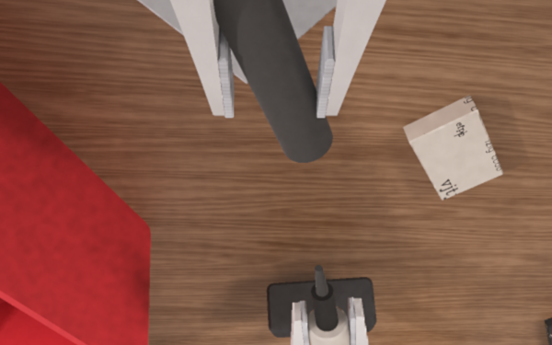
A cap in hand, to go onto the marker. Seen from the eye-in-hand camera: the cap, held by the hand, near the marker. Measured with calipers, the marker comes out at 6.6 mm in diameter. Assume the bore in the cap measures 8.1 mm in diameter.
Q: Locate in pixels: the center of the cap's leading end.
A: [307, 141]
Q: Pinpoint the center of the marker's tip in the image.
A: [318, 268]
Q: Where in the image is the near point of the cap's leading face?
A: [311, 162]
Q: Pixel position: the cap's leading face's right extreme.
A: [332, 135]
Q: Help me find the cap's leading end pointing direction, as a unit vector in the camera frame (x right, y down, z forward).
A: [0.30, 0.48, 0.82]
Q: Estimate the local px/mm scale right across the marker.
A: 4.0
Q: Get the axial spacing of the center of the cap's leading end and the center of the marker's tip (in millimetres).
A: 34.8 mm
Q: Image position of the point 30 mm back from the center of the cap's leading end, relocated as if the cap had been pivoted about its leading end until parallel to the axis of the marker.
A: [290, 22]
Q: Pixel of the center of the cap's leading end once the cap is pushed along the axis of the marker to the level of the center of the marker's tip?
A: [321, 236]
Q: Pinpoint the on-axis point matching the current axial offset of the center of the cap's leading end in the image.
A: [303, 175]
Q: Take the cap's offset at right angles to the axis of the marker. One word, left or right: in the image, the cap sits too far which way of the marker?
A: right
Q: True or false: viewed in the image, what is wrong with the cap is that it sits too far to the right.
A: True
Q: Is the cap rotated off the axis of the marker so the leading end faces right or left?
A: right
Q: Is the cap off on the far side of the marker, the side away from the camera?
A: Yes
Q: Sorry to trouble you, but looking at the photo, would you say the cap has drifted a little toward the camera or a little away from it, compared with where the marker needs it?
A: away
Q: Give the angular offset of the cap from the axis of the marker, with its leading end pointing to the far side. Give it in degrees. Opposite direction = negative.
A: 9
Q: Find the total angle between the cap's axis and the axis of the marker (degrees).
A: 13°
